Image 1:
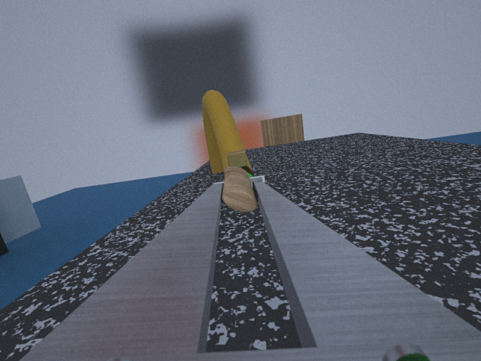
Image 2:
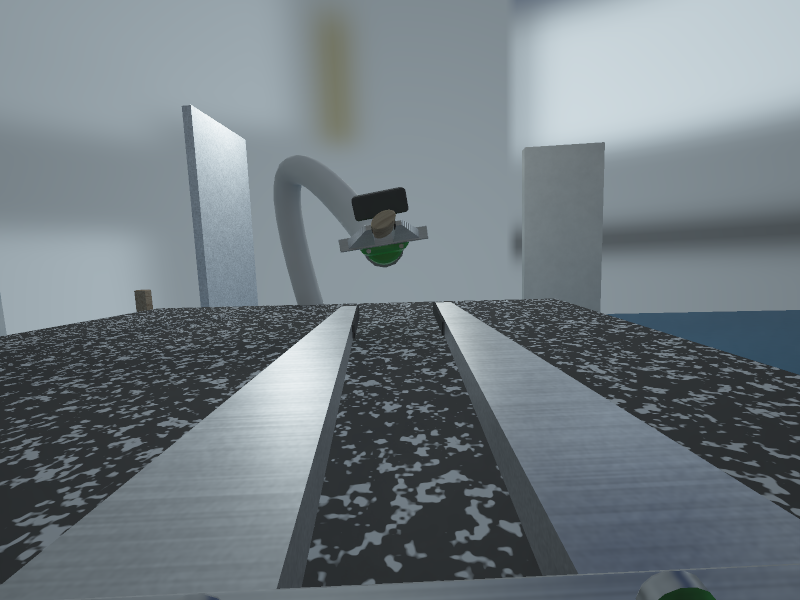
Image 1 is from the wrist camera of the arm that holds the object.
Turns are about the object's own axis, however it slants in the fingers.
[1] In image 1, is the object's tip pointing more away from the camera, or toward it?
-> Away
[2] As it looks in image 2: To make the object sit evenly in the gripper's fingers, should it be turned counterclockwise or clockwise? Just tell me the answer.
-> Clockwise
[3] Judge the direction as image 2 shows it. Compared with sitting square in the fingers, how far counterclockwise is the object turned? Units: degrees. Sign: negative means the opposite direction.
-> 23
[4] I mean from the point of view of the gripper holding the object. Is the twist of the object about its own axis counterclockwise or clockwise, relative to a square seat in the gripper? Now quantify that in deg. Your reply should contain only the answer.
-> Clockwise, 23 degrees
